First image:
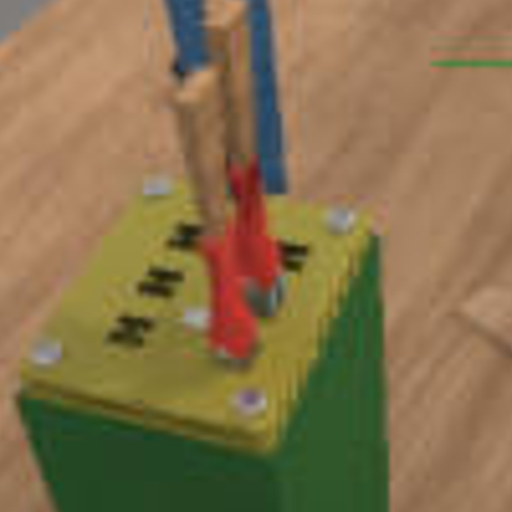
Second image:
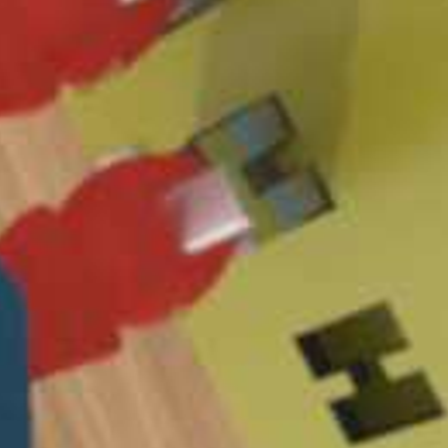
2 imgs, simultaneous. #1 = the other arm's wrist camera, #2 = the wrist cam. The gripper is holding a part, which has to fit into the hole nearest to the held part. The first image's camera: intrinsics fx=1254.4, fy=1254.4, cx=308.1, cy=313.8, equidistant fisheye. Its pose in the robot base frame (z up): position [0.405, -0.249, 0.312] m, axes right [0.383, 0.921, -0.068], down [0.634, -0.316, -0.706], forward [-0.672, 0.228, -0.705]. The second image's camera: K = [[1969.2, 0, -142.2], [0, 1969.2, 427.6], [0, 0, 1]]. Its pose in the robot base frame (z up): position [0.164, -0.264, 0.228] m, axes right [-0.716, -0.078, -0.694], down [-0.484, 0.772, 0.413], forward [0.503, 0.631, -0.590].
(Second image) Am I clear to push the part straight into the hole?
Yes. It's lined up and straight, so guide it straight in.
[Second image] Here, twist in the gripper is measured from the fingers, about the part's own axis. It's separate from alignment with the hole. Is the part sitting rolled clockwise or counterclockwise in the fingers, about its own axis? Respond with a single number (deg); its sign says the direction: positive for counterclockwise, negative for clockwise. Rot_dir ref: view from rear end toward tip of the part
-24
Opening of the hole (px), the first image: [262, 303]
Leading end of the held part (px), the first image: [262, 303]
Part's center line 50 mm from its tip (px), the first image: [238, 113]
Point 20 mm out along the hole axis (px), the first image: [253, 233]
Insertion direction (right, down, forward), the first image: [0.07, 0.71, 0.70]
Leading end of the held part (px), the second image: [258, 171]
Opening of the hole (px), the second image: [260, 172]
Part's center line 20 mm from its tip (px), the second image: [70, 282]
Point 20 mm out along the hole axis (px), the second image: [73, 282]
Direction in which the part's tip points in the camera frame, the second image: [0.69, -0.41, 0.59]
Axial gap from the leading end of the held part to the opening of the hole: 0.0002 m
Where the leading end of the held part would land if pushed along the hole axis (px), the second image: [259, 171]
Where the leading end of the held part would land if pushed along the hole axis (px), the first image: [262, 304]
